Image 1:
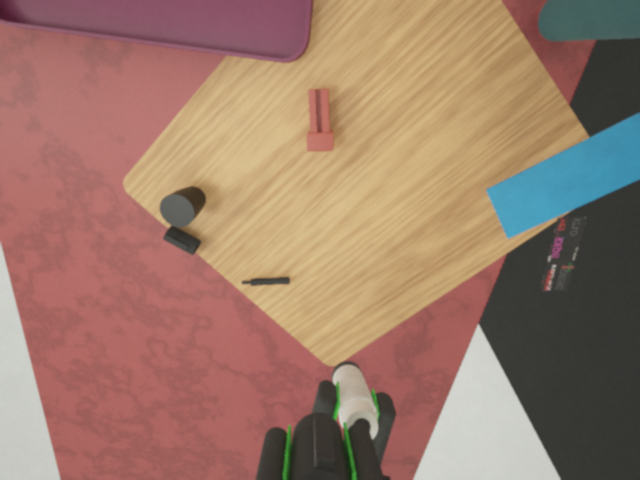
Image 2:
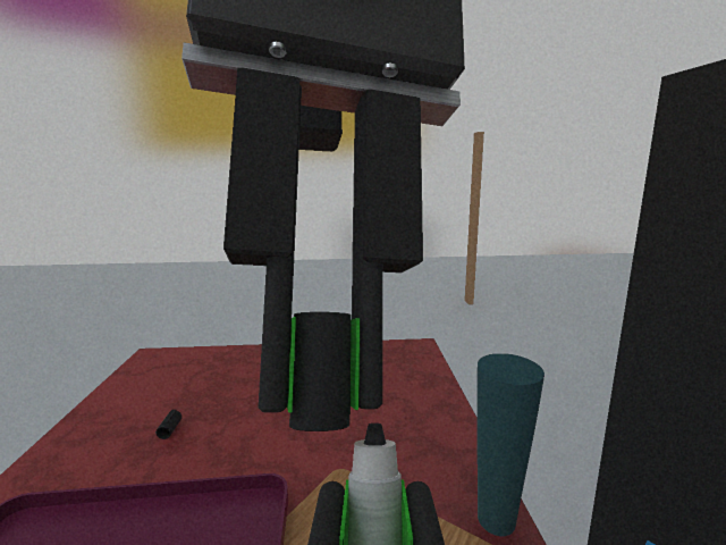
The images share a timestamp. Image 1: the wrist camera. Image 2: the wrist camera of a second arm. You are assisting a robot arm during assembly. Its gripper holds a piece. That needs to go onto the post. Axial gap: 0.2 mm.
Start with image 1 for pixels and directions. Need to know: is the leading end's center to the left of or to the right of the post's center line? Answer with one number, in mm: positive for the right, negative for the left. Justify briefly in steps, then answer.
Leading end at (317, 437), post at (364, 435)
Gap along the axis ≈ 0.2 mm
Pushed straight on, it lands at (317, 437)
Its miss has a component of 46.4 px to the left
Scale that way ≈ 2.99 px/mm
Offset = 46.4 / 2.99 = 15.5 mm
Final answer: -15.5
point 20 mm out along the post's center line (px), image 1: (375, 473)
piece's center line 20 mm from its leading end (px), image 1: (319, 477)
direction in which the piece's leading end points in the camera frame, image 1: [-0.05, 0.03, 1.00]
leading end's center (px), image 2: (319, 426)
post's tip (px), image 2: (374, 424)
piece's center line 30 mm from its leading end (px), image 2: (322, 316)
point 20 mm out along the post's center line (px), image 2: (374, 352)
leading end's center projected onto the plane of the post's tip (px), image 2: (319, 426)
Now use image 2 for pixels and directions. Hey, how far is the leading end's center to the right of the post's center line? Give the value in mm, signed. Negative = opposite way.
-15.4
